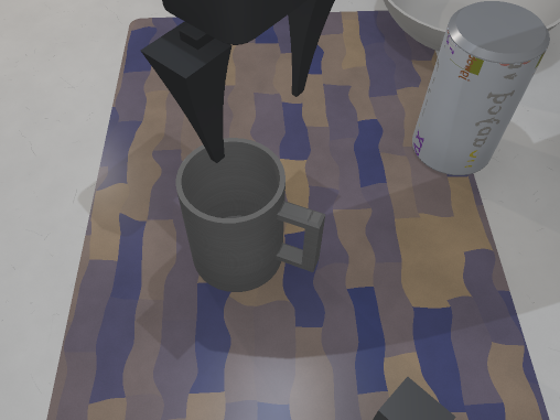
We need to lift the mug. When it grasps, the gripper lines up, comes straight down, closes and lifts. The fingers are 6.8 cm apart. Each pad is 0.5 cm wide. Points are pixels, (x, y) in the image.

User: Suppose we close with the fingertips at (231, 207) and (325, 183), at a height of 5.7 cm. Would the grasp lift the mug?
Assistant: Yes.
